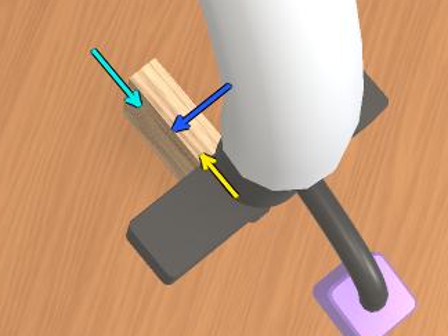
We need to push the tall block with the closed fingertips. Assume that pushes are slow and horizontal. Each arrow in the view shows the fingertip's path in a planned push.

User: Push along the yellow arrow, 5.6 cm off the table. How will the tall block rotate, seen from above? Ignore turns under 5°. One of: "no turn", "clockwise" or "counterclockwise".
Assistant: no turn
